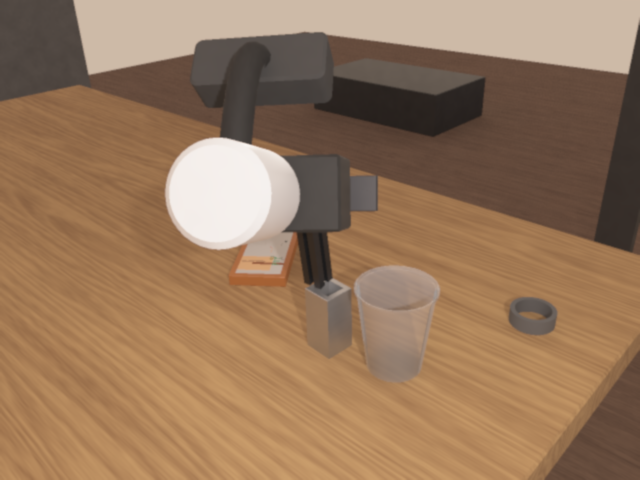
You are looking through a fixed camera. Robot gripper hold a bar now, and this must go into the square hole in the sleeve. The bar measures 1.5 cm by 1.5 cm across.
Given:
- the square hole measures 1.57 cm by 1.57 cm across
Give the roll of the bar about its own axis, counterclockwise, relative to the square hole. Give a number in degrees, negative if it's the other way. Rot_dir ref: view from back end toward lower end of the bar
+10
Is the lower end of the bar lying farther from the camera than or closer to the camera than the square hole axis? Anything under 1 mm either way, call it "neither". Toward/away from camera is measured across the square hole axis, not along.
farther
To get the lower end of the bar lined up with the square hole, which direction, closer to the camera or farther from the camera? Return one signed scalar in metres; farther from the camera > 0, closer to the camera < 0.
-0.0064
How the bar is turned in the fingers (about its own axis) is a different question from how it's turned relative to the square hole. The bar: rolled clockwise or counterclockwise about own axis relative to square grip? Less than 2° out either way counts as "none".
clockwise
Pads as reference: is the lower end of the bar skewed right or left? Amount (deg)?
0°
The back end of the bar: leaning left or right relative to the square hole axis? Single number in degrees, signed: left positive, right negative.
+5
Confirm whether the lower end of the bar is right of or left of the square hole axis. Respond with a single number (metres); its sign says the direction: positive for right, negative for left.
-0.0068
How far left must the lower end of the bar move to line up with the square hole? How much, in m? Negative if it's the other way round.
-0.0068
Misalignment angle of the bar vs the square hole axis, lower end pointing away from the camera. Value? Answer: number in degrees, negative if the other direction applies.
+6
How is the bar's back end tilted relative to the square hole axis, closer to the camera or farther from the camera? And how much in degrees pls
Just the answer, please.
6° closer
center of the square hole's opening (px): [328, 288]
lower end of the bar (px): [318, 280]
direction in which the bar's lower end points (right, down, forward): [0.11, 0.83, 0.55]
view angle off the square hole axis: 57°
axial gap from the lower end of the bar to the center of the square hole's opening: 0.0026 m
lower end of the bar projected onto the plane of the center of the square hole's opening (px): [318, 283]
